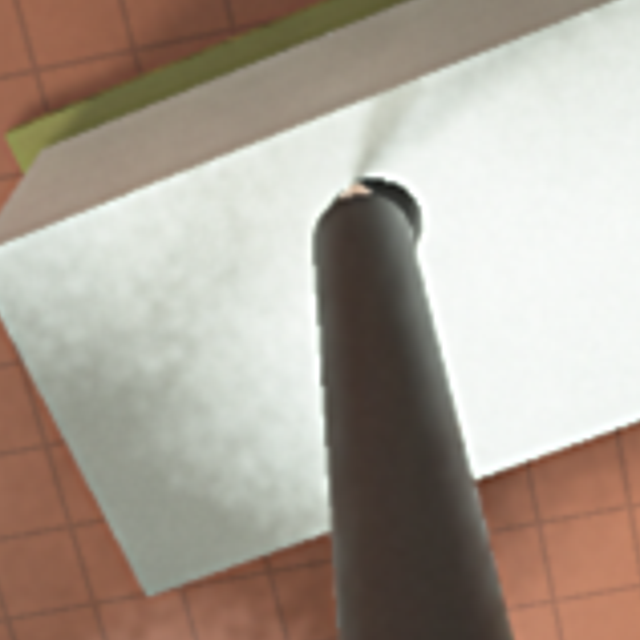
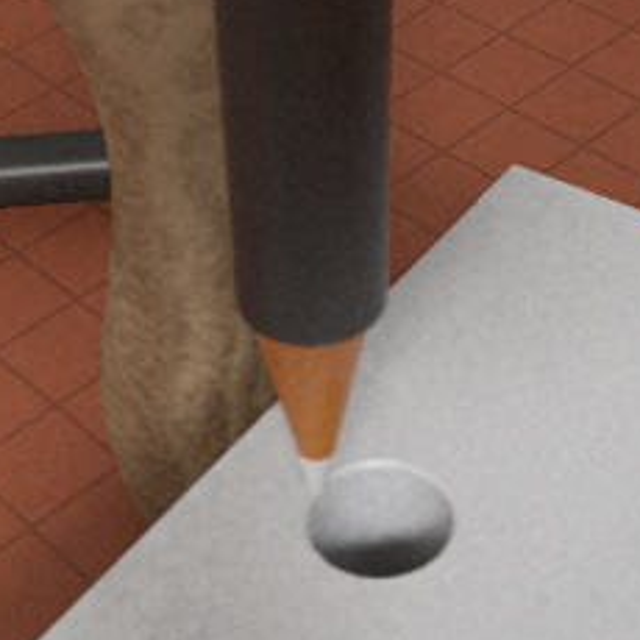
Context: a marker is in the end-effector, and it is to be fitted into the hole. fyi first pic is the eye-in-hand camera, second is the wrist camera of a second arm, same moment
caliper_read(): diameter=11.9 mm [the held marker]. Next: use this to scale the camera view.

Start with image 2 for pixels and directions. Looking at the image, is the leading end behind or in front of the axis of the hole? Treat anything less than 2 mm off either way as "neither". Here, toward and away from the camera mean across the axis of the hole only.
Behind
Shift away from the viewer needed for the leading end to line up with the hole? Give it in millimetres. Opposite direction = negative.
-3
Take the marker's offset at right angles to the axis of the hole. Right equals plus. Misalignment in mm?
-5 mm
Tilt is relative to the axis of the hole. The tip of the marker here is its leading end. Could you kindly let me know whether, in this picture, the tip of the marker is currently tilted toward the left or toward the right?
The tip is tilted toward the left.
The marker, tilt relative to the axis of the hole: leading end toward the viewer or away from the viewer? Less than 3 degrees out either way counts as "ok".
ok
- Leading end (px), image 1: (353, 184)
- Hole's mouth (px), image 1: (375, 224)
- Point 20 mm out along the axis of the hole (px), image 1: (377, 276)
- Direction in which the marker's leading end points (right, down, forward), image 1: [-0.04, -0.33, 0.94]
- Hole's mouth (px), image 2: (379, 517)
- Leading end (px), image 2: (317, 490)
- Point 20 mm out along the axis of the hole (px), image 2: (372, 353)
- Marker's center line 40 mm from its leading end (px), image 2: (306, 106)
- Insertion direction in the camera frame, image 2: [0.08, 0.66, 0.75]
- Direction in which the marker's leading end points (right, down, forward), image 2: [0.04, 0.68, 0.73]
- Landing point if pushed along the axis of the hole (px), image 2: (317, 492)
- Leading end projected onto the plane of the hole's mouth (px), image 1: (353, 183)
